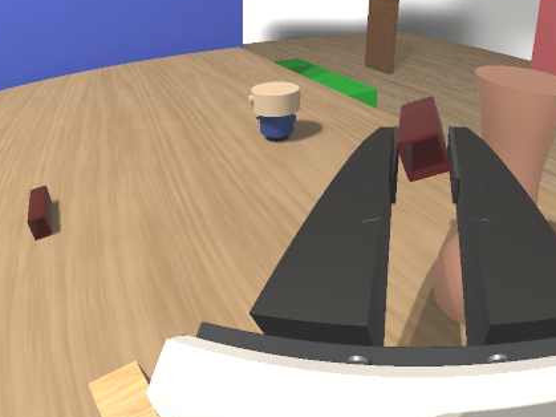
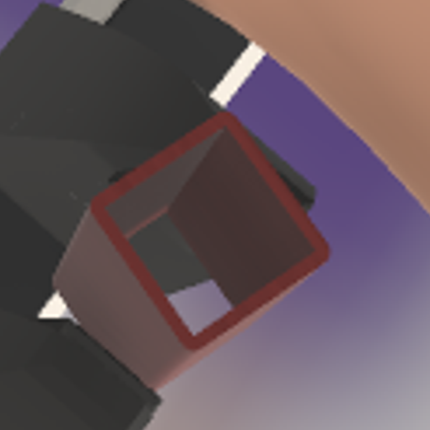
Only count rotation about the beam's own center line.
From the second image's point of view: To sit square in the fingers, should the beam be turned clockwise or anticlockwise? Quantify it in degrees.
anticlockwise, 17.2 degrees
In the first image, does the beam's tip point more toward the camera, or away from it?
away
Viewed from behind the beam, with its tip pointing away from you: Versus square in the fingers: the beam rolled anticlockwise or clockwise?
anticlockwise
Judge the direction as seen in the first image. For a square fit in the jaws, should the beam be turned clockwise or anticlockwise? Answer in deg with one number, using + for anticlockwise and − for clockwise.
-17.2
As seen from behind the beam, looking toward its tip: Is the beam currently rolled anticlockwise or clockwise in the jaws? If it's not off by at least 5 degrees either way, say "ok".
anticlockwise
